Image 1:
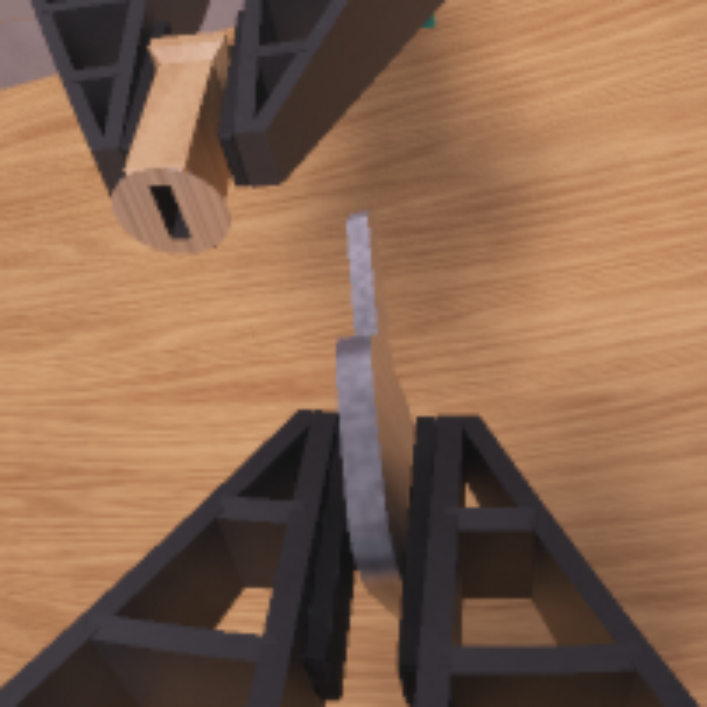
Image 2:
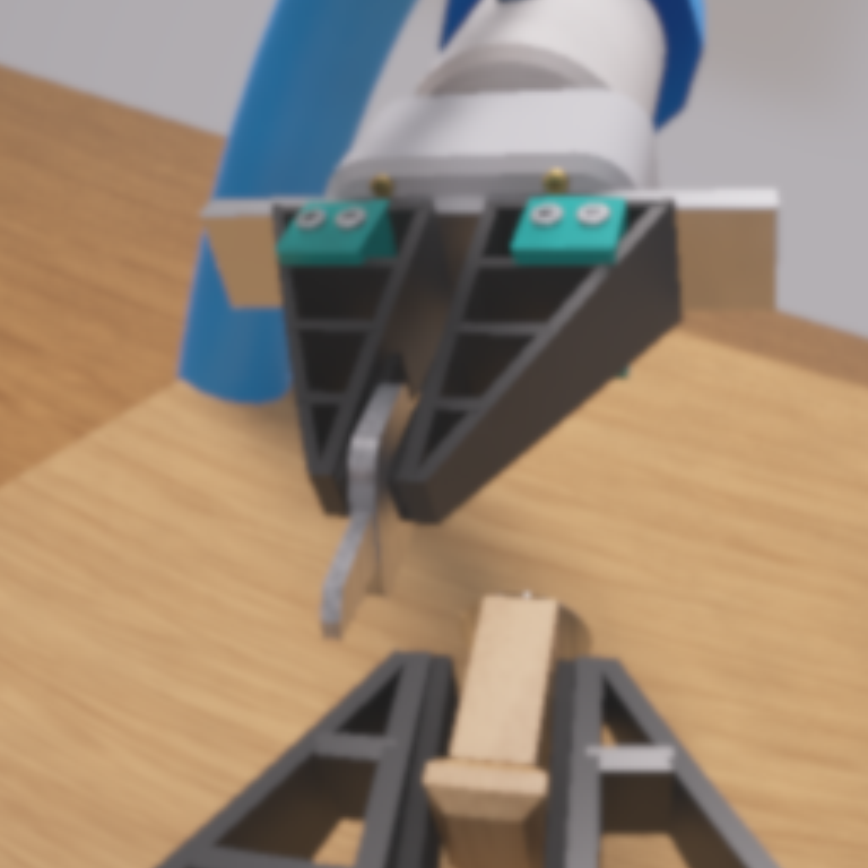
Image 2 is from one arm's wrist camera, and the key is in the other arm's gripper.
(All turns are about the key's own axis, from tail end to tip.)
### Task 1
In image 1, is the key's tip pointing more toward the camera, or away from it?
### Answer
Away
